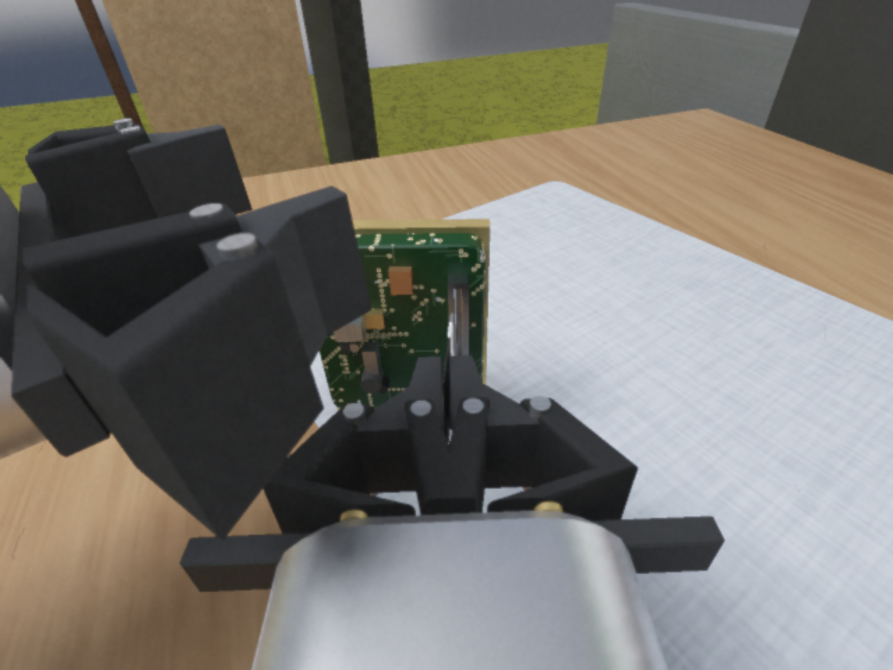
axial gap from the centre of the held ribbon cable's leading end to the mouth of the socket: 13.1 mm
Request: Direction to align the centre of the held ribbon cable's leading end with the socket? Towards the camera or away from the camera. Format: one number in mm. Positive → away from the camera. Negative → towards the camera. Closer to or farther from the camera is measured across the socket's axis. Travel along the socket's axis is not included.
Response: 1.7
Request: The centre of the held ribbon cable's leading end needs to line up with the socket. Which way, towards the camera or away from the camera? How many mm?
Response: away, 1.7 mm
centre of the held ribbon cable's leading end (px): (453, 351)
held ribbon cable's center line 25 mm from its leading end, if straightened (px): (451, 415)
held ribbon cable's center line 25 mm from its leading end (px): (445, 416)
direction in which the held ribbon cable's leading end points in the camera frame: [0.09, -0.66, 0.75]
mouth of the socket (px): (458, 329)
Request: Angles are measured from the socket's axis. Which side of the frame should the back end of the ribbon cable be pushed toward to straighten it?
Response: Right
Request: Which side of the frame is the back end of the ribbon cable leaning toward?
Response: Left
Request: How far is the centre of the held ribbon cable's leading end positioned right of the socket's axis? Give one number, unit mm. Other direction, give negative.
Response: -1.6
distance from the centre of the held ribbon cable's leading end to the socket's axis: 2.3 mm
